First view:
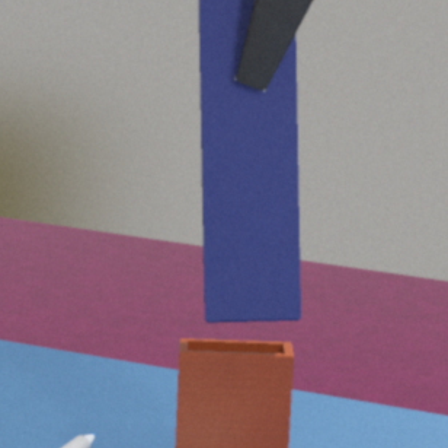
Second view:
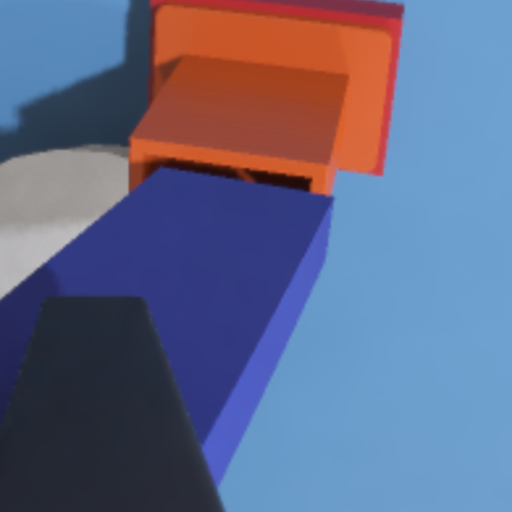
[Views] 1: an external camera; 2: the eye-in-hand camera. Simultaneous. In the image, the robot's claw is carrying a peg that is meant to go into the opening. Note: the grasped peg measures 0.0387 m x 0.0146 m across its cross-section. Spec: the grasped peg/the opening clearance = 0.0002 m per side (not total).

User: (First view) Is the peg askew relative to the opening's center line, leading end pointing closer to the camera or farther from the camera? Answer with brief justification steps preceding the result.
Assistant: If it were straight, the peg would be seen about 76° from end-on
It's seen about 87° from end-on
Its tail end leans 87 - 76 = 11° farther from the camera, so its leading end points closer to the camera
=> closer
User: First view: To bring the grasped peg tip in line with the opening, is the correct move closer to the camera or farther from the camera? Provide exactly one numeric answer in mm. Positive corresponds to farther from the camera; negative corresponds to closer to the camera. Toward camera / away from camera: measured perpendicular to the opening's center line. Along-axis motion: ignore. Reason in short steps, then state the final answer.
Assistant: The first view: leading end at (252, 321), opening at (236, 347)
The second view: leading end at (243, 211), opening at (224, 194)
Let g be the gap along the axis, d the offset away from the first view's camera, and s the offset to the right in the first view
s ≈ 6.1 mm
In the first view it looks 10.8 mm out along the axis: 0.96 g + 0.27 d = 10.8
In the second view it looks 1.8 mm out along the axis: 0.49 g - 0.85 d - 0.22 s = 1.8
Solving: g = 10.6 mm, d = 2.4 mm
=> -2.4
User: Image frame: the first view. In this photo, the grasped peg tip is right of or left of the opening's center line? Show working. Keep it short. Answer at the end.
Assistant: Leading end at (252, 321), opening at (236, 347)
Gap along the axis ≈ 10.5 mm
Pushed straight in, it lands at (251, 346)
Its miss has a component of 15.1 px right
Scale that way ≈ 2.47 px/mm
Offset = 15.1 / 2.47 = 6.1 mm
=> right
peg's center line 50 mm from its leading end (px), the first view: (250, 197)
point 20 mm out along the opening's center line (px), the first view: (238, 299)
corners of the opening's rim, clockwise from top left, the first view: (187, 340), (283, 343), (285, 353), (187, 350)
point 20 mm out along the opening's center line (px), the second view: (206, 236)
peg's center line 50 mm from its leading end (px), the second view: (182, 290)
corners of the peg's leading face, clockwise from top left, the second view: (167, 171), (329, 199), (321, 252), (162, 223)
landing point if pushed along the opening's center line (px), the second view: (252, 190)
